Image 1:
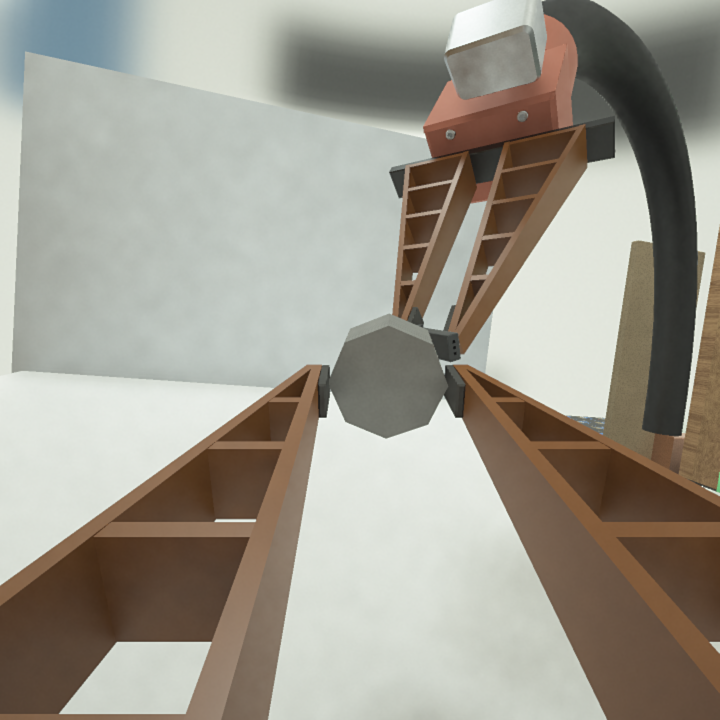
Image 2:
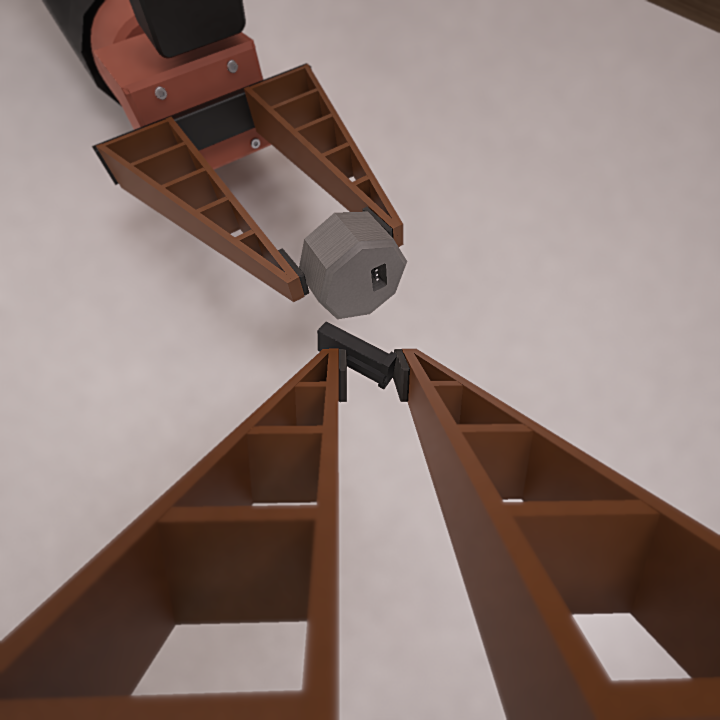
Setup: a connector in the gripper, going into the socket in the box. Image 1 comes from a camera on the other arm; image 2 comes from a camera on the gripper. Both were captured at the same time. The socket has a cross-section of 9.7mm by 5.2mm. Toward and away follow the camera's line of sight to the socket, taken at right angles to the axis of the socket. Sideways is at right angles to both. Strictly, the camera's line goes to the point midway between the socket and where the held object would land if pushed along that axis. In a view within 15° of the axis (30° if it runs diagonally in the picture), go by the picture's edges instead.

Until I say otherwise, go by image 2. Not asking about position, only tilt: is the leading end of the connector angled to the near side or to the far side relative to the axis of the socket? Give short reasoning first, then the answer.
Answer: If it were straight, the connector would be seen about 52° from end-on
It's seen about 68° from end-on
Its back end leans 68 - 52 = 16° to the far side, so its leading end points to the near side
So: Near side
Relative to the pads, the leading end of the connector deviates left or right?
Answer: Left
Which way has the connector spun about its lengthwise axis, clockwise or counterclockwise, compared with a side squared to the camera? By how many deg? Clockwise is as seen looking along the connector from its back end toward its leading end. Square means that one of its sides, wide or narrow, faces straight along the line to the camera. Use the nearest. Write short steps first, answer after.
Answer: Across its leading end, its midline runs from (316, 340) to (325, 331)
Square to the camera, that would run from (317, 343) to (324, 328)
So it's rolled about 35° clockwise
So: Clockwise, 35 deg
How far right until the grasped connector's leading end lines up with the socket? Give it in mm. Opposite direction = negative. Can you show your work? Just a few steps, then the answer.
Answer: Leading end at (321, 335), socket at (379, 277)
Gap along the axis ≈ 12.5 mm
Pushed straight in, it lands at (303, 307)
Its miss has a component of 79.0 px left
Scale that way ≈ 3.28 px/mm
Offset = 79.0 / 3.28 = 24.1 mm
So: 24.1
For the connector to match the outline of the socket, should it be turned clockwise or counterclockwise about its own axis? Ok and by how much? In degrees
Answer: Counterclockwise, 9 deg
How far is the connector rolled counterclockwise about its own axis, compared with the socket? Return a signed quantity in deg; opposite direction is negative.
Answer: -9
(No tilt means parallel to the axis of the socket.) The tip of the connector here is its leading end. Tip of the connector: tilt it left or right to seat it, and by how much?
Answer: Right by 26°
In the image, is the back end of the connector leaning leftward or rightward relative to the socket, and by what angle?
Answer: Rightward, 26°
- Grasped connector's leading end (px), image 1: (454, 347)
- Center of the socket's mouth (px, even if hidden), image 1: (372, 363)
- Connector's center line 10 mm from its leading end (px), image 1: (436, 343)
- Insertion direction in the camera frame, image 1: [-0.08, 0.30, -0.95]
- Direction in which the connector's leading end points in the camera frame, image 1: [0.43, 0.16, -0.89]
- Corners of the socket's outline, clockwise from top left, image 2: (370, 269), (385, 262), (387, 285), (373, 292)
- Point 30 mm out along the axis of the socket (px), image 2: (433, 342)
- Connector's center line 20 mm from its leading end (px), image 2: (382, 368)
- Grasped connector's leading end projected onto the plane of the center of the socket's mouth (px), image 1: (460, 359)
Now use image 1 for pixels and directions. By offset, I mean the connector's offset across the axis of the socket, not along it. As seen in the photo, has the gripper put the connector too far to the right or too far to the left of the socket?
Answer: It has put it too far to the right.
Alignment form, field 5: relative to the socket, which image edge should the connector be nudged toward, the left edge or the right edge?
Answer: Left edge
